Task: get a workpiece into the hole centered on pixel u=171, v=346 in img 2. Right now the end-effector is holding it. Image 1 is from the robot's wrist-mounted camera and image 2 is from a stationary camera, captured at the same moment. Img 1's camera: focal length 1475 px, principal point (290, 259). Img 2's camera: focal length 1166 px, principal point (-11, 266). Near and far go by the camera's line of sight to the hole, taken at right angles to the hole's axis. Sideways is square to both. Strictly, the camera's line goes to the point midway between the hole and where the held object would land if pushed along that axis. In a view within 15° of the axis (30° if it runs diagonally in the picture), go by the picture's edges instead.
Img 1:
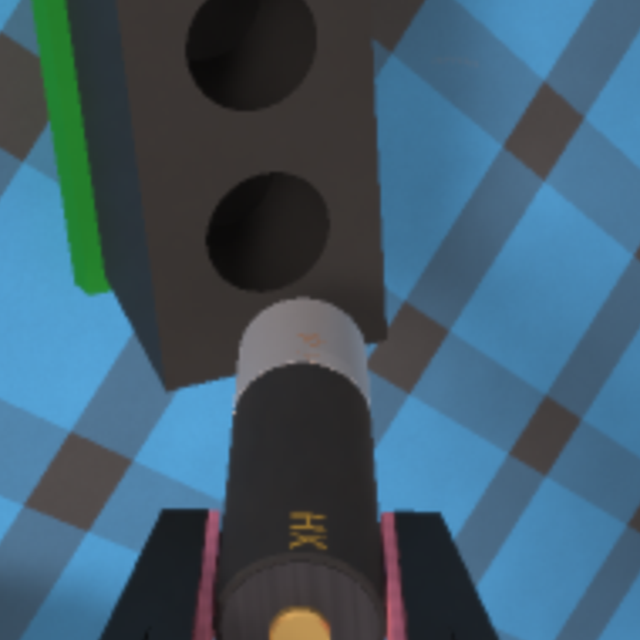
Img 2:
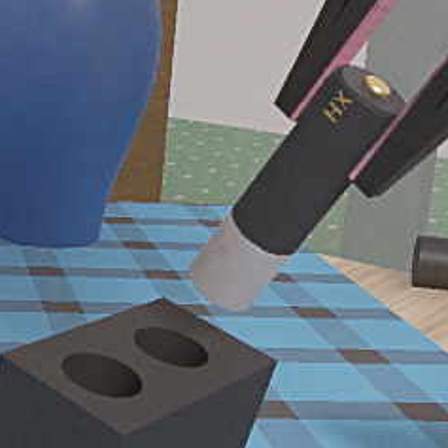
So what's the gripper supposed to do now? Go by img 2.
Swing the workpiece's tail end 16° left and 12° to the far side, pivoting on its tip. Move the workpiece 4.9 mm left and 8.9 mm to the near side. Then push it straight in.
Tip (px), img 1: (302, 354)
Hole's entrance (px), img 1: (268, 233)
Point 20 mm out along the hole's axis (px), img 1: (327, 305)
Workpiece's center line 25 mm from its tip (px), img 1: (301, 469)
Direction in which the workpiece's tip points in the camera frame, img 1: [0.01, -0.39, 0.92]
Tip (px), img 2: (219, 286)
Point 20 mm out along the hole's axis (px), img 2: (201, 255)
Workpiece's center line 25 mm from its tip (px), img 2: (291, 194)
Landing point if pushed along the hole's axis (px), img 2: (201, 337)
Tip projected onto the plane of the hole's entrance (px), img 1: (270, 310)
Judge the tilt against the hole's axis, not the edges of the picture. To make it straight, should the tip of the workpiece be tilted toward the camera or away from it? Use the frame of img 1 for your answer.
The tip should be tilted 13° toward the camera.
